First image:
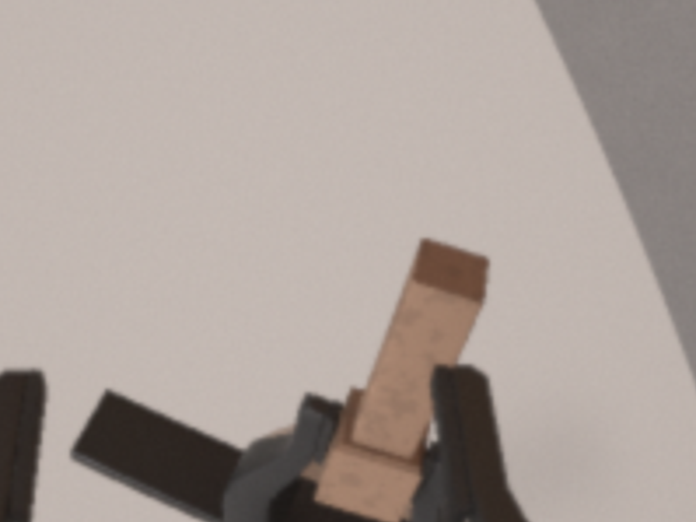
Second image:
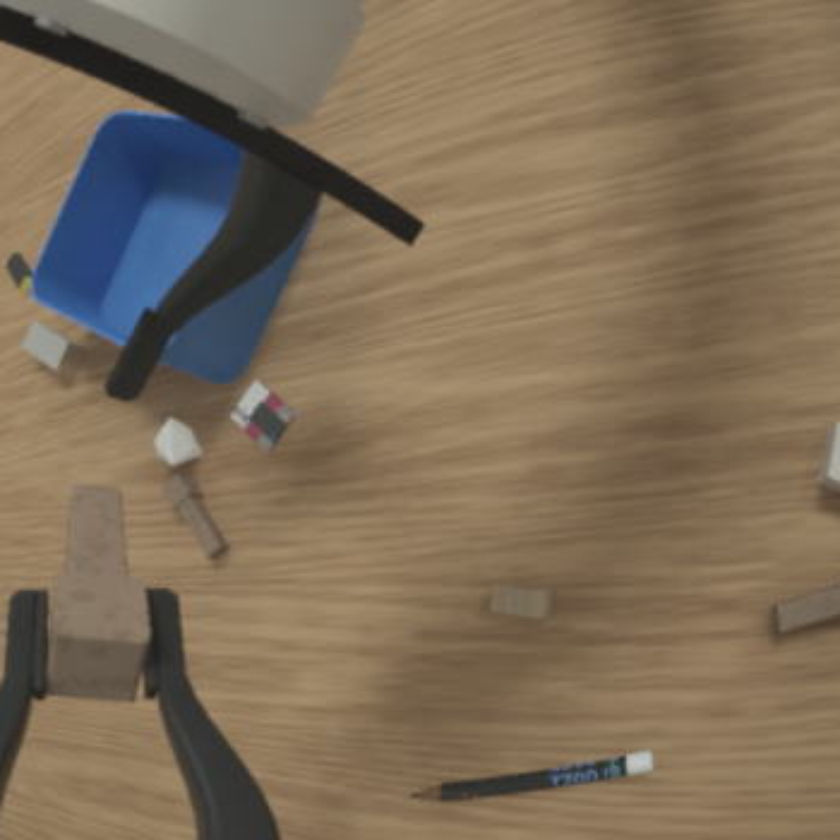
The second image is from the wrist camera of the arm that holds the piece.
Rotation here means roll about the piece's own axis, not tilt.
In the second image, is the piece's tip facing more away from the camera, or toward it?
Away
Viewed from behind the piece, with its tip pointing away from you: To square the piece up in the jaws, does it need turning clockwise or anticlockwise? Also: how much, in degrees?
7.7° anticlockwise
